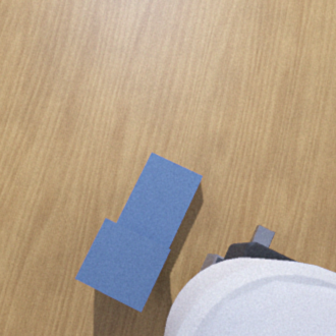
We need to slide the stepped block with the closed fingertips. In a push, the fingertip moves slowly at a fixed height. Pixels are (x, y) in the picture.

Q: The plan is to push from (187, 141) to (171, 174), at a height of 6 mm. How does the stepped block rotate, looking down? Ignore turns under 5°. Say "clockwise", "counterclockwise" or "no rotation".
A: no rotation
